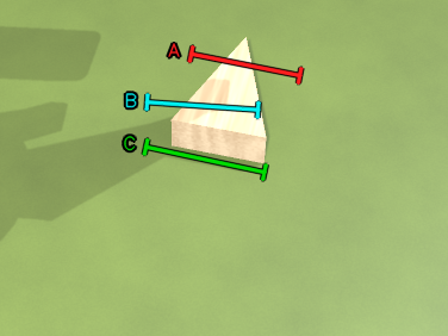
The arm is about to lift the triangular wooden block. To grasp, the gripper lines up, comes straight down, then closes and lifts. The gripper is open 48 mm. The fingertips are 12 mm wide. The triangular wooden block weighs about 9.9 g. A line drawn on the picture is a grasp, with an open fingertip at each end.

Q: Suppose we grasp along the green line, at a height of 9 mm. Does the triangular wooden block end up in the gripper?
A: No
